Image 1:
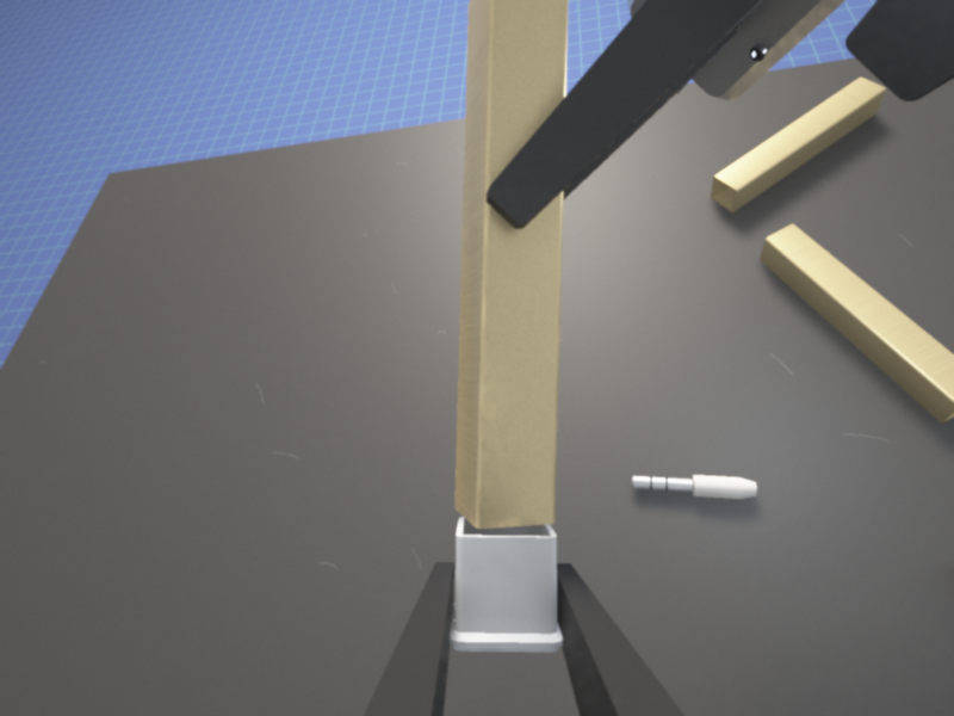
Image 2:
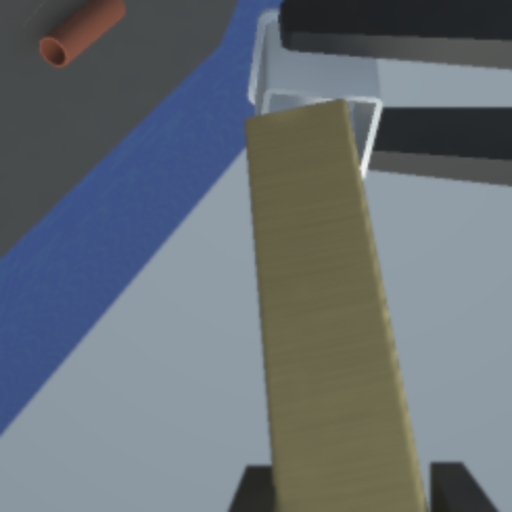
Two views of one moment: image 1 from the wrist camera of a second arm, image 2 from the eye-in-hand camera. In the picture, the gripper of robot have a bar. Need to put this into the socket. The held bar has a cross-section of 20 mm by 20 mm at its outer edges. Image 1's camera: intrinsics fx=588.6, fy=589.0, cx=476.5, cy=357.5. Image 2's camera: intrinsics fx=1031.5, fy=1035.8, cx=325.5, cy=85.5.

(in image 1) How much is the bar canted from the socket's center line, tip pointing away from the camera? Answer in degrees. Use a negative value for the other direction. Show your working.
If it were straight, the bar would be seen about 80° from end-on
It's seen about 75° from end-on
Its tail end leans 80 - 75 = 5° closer to the camera, so its tip points farther from the camera
Final answer: 5
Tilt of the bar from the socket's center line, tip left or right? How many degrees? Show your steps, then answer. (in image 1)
Tip at (502, 515)
50 mm back along its center line: (508, 314)
If it were straight, that would be at (504, 315)
The difference has a component of 4.2 px right
At about 3.97 px/mm, that's 4.2 / 3.97 = 1.1 mm
Its tail end leans asin(1.1 / 50) = 1° that way, so its tip points left
Final answer: Left, 1 deg
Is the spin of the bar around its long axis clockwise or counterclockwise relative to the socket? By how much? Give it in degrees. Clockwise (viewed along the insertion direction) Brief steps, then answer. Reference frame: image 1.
Across its tip, its midline runs from (464, 517) to (539, 512)
Matched to the socket, that would run from (462, 513) to (543, 516)
So it's rolled about 18° counterclockwise
Final answer: Counterclockwise, 18 deg
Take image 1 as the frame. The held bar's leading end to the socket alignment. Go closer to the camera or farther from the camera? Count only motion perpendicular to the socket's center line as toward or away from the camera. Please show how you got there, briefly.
Image 1: tip at (502, 515), socket at (504, 526)
Image 2: tip at (303, 145), socket at (316, 137)
Let g be the gap along the axis, d the offset away from image 1's camera, and s the offset to the right in image 1
s ≈ -0.4 mm
In image 1 it looks 2.7 mm out along the axis: 0.98 g + 0.2 d = 2.7
In image 2 it looks -2.5 mm across the axis (right is positive): -0.98 d + 0.22 s = -2.5
Solving: g = 2.3 mm, d = 2.5 mm
Final answer: Closer
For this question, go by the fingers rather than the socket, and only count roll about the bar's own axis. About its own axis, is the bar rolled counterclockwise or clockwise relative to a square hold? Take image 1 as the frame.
Counterclockwise
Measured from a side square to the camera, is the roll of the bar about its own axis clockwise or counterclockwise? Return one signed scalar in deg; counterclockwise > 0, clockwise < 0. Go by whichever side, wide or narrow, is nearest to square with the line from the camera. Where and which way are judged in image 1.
21
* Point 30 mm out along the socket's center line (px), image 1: (505, 403)
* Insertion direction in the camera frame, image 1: [-0.01, 1.00, -0.08]
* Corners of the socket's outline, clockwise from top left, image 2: (270, 93), (376, 103), (358, 177), (259, 169)
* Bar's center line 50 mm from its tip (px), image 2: (334, 362)
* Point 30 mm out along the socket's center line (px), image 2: (321, 255)
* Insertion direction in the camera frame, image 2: [-0.04, -0.65, 0.76]
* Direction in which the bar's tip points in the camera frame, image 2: [-0.11, -0.64, 0.76]
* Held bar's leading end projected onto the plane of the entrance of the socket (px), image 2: (303, 137)
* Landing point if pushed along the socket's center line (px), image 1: (502, 524)
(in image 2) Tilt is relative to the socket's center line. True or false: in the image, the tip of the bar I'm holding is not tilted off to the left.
False
